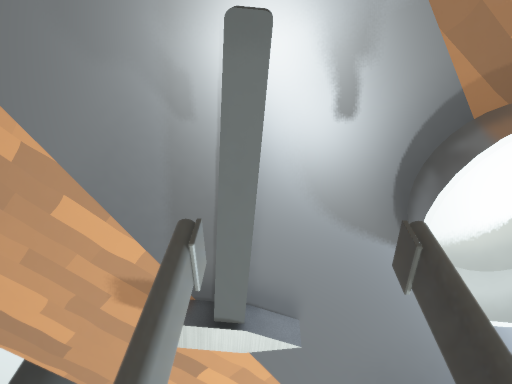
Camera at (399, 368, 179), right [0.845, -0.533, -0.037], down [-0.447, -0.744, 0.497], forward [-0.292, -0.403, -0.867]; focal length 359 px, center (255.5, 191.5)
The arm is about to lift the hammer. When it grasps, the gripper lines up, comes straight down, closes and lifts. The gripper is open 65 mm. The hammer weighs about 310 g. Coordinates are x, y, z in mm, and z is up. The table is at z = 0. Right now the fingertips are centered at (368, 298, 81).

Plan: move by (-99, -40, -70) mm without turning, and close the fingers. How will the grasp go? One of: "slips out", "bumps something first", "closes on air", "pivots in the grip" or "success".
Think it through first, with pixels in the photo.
Open fingertips: (134, 279) and (235, 281)
Their height above the table: 11 mm
Way in: a finger hits the hammer at (236, 297).
Answer: bumps something first
